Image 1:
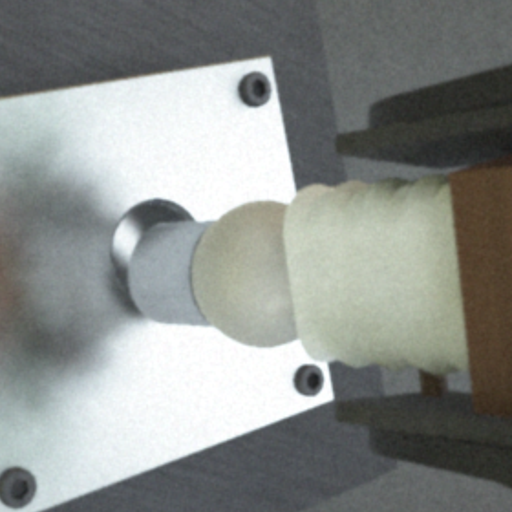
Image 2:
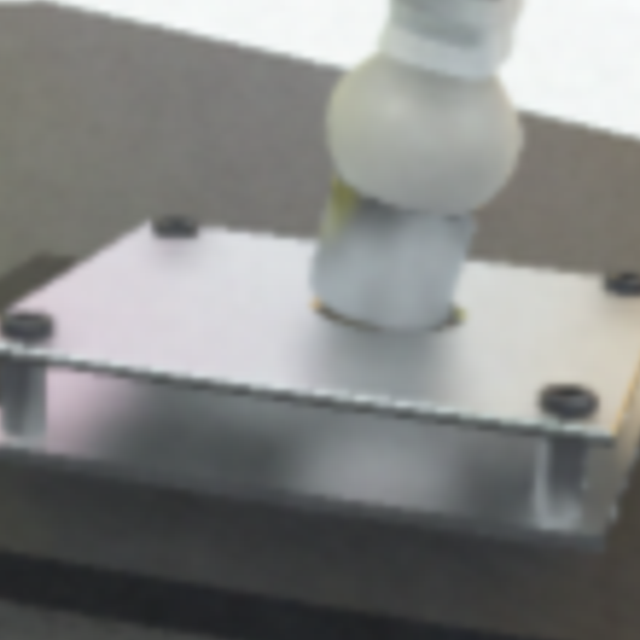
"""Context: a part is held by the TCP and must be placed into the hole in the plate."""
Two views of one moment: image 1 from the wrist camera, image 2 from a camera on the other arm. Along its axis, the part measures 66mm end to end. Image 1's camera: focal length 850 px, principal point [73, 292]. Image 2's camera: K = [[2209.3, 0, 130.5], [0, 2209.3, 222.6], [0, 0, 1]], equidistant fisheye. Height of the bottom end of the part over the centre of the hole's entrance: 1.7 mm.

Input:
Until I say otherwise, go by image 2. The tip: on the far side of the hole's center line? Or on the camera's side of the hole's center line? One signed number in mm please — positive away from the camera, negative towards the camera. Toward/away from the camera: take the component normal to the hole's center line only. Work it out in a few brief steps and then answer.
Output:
Image 2: tip at [376, 301], hole at [389, 310]
Image 1: tip at [164, 273], hole at [159, 253]
Let g be the gap along the axis, d the offset away from image 2's camera, and s the offset to the right in image 2
s ≈ -1.5 mm
In image 2 it looks 0.9 mm out along the axis: 0.97 g + 0.26 d = 0.9
In image 1 it looks 3.3 mm across the axis (down is positive): -0.93 d - 0.36 s = 3.3
Solving: g = 1.7 mm, d = -3.0 mm
So: -3.0

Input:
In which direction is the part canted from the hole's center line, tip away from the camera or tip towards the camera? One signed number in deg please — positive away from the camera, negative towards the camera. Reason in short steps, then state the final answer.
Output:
If it were straight, the part would be seen about 75° from end-on
It's seen about 70° from end-on
Its back end leans 75 - 70 = 5° towards the camera, so its tip points away from the camera
So: 5

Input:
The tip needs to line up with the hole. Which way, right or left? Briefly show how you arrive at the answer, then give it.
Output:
Tip at [376, 301], hole at [389, 310]
Gap along the axis ≈ 1.7 mm
Pushed straight in, it lands at [375, 315]
Its miss has a component of 12.9 px left
Scale that way ≈ 8.74 px/mm
Offset = 12.9 / 8.74 = 1.5 mm
So: Right
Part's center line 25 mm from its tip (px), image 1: [287, 274]
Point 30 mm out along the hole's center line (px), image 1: [277, 247]
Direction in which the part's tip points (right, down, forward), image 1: [-0.60, -0.02, 0.80]
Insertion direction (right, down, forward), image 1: [-0.43, -0.01, 0.90]
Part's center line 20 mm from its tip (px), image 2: [421, 137]
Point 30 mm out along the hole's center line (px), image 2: [408, 51]
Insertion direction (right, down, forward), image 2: [-0.05, 0.97, 0.22]
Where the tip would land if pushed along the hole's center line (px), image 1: [159, 273]
